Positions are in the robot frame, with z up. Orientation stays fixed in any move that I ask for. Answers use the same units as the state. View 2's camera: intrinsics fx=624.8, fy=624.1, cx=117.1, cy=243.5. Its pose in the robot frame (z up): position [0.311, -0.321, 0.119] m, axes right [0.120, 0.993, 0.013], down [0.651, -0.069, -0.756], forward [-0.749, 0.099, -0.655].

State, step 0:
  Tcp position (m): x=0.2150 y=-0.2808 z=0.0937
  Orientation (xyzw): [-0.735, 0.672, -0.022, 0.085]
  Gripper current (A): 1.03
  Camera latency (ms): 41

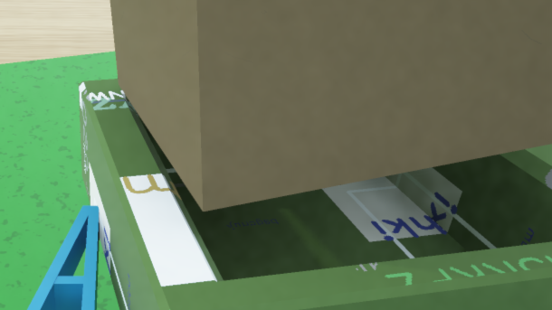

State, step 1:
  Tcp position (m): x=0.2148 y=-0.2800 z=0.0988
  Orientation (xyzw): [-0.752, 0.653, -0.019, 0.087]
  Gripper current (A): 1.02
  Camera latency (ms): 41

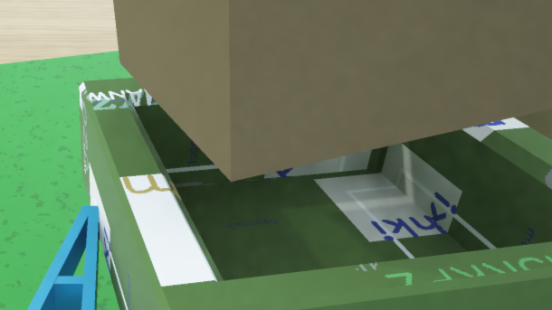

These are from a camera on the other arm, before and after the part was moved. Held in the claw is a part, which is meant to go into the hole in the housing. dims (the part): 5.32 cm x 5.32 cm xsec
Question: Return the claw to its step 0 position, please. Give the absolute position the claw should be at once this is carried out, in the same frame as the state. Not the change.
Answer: x=0.2150 y=-0.2808 z=0.0937
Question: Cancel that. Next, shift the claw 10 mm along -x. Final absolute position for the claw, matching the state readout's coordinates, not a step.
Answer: x=0.2048 y=-0.2800 z=0.0988
